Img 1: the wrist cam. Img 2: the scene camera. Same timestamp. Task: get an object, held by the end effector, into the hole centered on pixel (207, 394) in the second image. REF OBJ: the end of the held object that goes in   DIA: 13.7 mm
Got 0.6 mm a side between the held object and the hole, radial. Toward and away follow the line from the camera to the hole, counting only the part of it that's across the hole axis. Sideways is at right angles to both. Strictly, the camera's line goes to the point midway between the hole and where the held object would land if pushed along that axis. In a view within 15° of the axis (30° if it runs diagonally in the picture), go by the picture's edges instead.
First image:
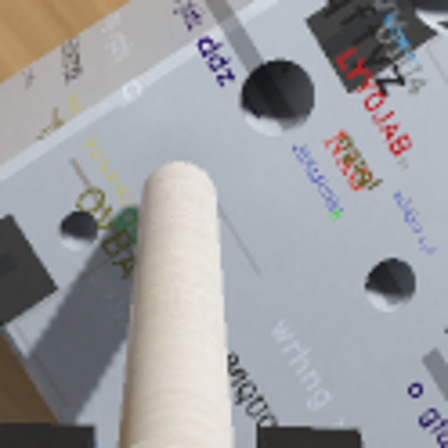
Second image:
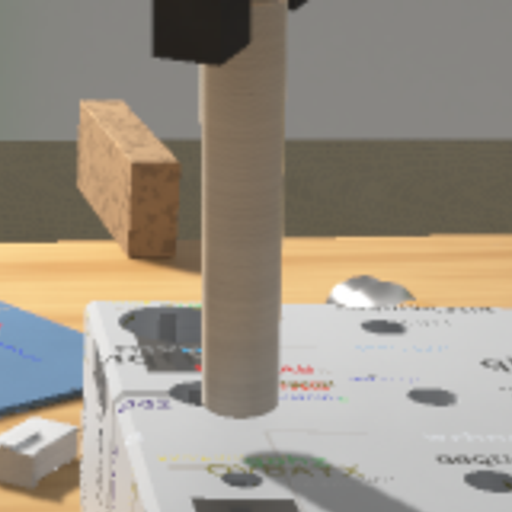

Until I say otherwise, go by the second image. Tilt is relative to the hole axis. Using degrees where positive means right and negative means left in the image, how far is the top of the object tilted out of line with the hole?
-3°

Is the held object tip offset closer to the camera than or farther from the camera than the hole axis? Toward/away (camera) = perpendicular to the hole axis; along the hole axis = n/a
Closer

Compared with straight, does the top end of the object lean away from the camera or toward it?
toward

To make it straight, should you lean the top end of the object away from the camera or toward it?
away

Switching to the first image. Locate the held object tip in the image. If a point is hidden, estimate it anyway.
(178, 199)

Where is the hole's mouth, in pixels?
(277, 97)

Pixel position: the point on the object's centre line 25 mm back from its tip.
(177, 277)

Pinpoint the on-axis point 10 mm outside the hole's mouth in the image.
(291, 118)

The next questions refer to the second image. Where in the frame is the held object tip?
(240, 400)

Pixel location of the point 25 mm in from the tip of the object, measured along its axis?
(241, 267)

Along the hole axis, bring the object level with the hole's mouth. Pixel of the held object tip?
(237, 440)

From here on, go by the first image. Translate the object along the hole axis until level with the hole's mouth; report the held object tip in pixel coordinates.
(172, 180)
